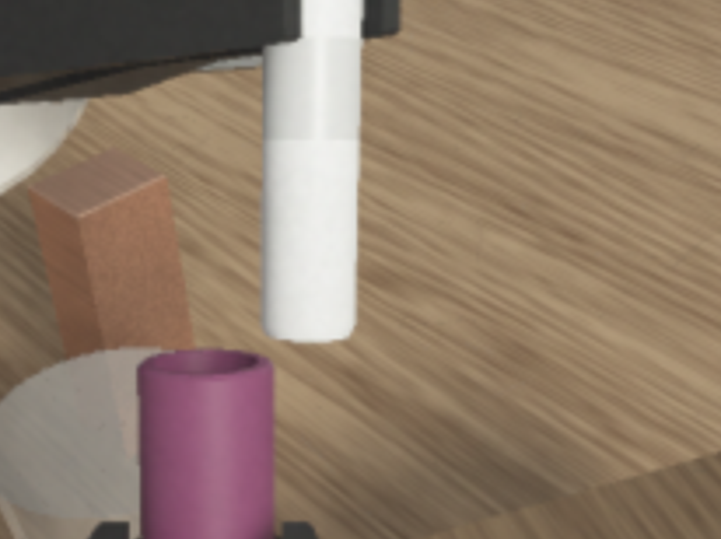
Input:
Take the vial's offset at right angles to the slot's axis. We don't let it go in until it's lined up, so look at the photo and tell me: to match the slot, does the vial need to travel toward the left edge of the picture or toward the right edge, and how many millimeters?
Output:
Toward the left edge, 8.8 mm
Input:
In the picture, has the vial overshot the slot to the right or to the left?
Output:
It has overshot to the right.
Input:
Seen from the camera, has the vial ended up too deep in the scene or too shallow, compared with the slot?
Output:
Too deep
